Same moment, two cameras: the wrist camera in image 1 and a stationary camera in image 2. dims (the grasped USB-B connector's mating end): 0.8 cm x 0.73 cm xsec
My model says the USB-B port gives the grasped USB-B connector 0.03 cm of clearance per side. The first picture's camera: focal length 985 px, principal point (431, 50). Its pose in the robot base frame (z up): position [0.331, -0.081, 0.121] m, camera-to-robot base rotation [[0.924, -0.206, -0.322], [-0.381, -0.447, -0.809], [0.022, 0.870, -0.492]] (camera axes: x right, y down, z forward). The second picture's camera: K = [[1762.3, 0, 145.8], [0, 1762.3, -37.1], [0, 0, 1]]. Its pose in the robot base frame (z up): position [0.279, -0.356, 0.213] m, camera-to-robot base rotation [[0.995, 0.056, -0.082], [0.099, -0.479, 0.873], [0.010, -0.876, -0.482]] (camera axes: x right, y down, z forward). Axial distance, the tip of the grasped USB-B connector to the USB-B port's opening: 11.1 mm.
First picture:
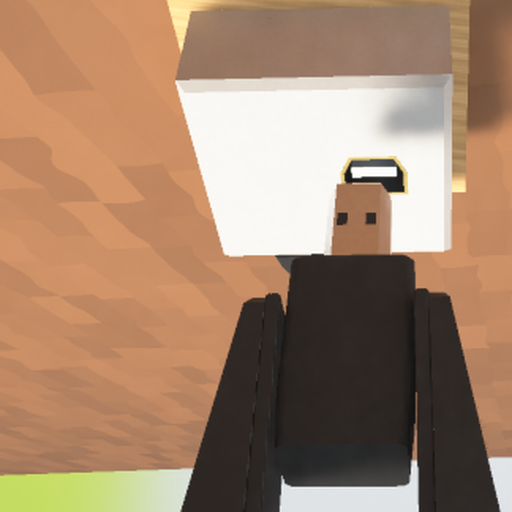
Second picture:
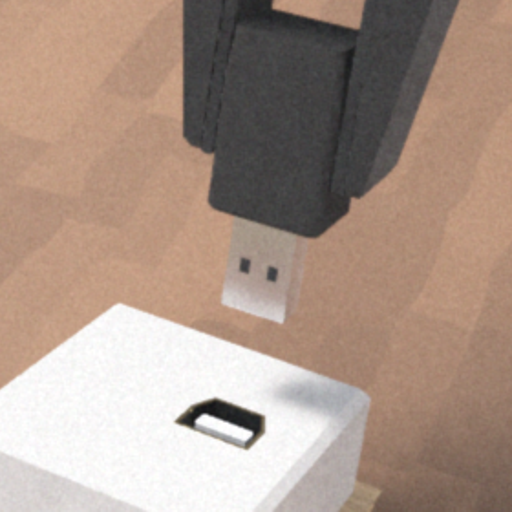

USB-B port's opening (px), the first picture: (374, 176)
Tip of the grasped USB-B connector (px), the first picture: (360, 199)
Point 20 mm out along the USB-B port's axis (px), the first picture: (370, 298)
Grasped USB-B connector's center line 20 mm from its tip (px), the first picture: (352, 339)
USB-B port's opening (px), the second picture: (225, 421)
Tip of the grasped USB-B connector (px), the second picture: (263, 304)
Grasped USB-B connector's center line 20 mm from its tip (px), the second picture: (287, 147)
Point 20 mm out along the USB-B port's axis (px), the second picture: (251, 264)
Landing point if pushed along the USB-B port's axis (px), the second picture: (249, 387)
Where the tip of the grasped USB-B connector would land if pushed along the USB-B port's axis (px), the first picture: (363, 133)

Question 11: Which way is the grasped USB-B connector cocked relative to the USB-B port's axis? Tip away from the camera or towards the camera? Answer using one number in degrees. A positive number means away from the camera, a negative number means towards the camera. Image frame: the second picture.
-1

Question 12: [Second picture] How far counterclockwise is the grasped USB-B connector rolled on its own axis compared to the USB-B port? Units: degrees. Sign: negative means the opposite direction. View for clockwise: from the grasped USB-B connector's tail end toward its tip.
0

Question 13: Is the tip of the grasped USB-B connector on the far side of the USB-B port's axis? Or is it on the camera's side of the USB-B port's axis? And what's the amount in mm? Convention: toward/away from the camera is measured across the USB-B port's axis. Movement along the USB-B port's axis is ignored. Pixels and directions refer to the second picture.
9.3 mm to the far side

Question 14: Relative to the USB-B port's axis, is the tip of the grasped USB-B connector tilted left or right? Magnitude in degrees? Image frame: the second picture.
1° right

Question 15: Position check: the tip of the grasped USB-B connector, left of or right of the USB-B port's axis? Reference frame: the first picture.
Left

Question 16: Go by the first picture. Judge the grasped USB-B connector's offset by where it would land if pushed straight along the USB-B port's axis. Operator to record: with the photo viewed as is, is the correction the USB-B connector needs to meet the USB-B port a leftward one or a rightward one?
Rightward
